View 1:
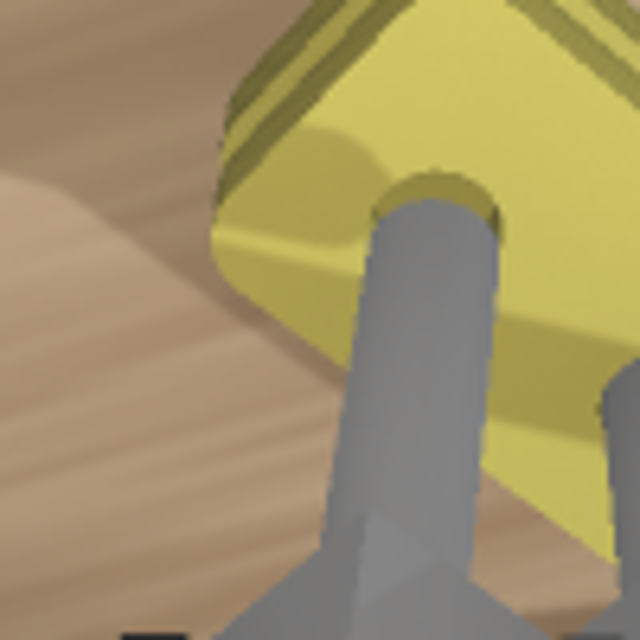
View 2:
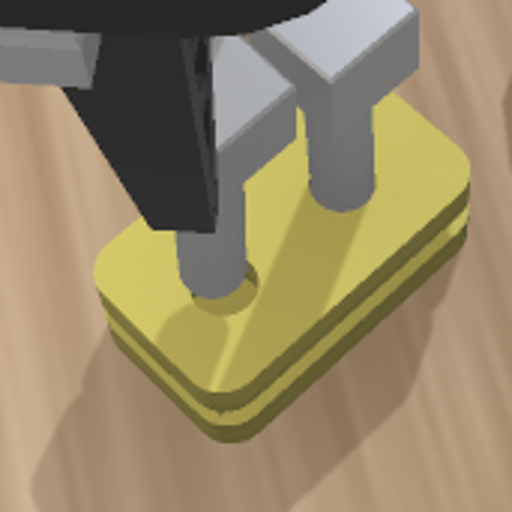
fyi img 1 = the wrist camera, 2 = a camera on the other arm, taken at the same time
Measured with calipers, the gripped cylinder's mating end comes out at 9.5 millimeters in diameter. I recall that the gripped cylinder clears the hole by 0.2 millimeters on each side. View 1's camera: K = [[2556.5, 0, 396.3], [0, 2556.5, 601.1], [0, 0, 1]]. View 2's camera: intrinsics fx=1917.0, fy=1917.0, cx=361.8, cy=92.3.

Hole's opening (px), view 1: (435, 230)
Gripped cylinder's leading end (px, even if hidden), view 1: (435, 245)
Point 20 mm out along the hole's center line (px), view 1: (437, 381)
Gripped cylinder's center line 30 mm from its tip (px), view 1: (400, 514)
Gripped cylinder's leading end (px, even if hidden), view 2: (212, 270)
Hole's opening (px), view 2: (224, 284)
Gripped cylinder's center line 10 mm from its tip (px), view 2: (211, 242)
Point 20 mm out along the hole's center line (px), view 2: (212, 216)
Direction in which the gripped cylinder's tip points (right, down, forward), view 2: [-0.04, 0.46, 0.89]
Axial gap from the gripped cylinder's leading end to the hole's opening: 4.2 mm
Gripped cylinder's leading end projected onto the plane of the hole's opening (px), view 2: (215, 284)
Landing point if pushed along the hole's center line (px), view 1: (435, 215)
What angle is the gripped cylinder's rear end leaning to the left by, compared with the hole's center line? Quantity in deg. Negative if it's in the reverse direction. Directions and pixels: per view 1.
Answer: 4
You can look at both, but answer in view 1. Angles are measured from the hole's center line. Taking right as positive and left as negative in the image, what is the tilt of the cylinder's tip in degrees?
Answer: 4°
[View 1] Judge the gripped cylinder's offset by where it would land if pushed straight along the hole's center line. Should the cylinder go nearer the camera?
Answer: No
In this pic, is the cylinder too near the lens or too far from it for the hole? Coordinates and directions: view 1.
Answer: Too near
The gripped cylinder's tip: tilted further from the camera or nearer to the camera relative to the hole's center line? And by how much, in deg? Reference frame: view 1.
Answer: Nearer, 4°
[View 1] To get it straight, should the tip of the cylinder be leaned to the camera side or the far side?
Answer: Lean it 4° to the far side.
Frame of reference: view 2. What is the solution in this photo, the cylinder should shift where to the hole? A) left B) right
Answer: B
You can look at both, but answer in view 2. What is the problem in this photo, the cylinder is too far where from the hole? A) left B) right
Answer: A
